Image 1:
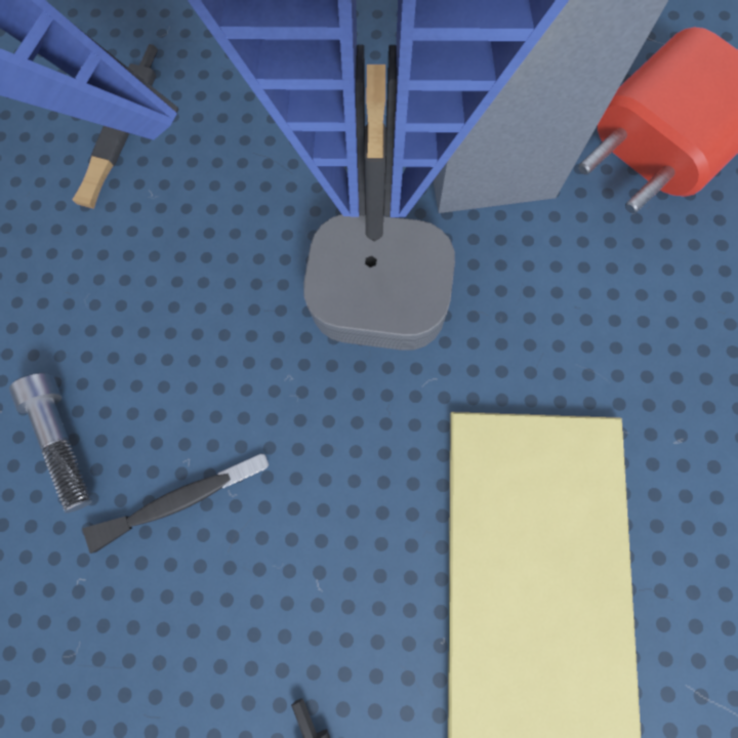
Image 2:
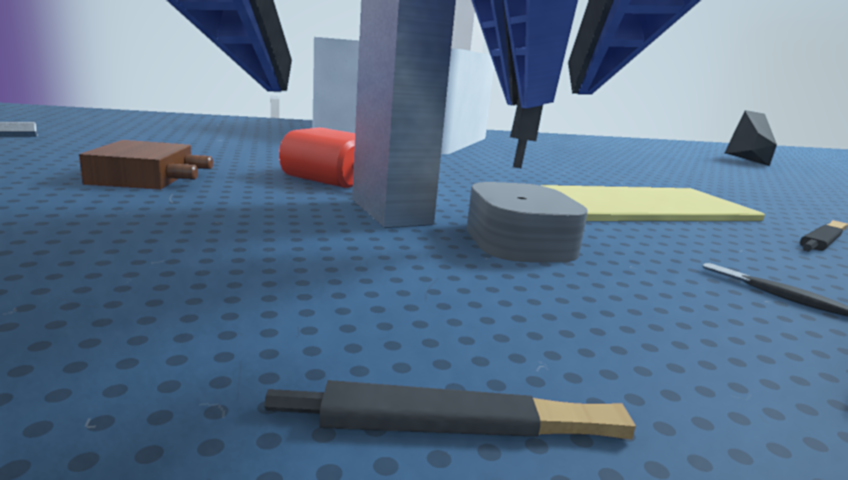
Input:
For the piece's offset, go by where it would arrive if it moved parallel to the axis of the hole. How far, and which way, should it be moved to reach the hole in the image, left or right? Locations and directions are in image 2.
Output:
3 mm right

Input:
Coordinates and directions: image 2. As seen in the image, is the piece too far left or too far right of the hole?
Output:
Too far left

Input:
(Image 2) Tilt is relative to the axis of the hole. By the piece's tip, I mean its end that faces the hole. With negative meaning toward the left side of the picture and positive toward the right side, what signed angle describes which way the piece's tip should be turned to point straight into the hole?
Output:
+3°

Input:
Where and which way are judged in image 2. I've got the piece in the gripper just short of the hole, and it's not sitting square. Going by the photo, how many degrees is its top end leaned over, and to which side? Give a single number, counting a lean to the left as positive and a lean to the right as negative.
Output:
-3°

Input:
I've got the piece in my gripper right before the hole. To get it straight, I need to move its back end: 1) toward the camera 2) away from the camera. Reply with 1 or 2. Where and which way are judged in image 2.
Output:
1
